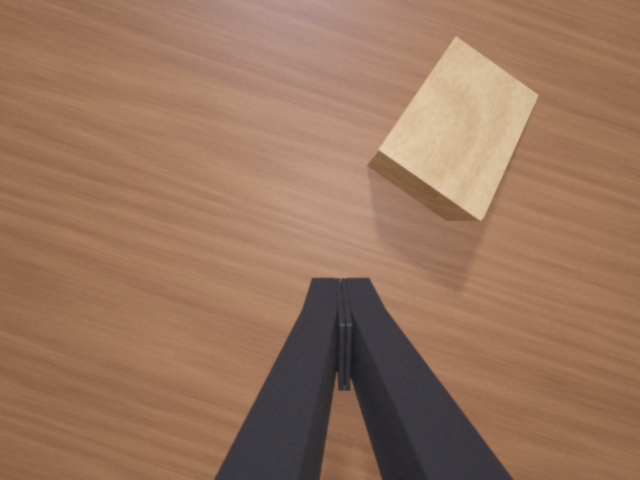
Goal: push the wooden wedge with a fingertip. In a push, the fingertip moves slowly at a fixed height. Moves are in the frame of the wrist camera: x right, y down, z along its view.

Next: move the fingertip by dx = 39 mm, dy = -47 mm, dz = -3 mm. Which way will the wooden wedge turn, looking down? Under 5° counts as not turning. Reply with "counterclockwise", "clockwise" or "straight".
counterclockwise

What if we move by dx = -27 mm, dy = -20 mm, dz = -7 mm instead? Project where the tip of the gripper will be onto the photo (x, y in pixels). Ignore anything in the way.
(256, 247)

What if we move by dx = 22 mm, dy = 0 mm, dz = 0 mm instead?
(405, 306)

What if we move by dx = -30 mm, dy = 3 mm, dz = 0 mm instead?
(251, 313)

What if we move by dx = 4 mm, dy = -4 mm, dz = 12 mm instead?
(349, 288)

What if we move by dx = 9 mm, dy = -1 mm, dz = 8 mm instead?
(362, 298)

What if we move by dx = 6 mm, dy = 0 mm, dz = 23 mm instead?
(350, 295)

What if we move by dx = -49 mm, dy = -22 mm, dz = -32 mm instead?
(147, 241)
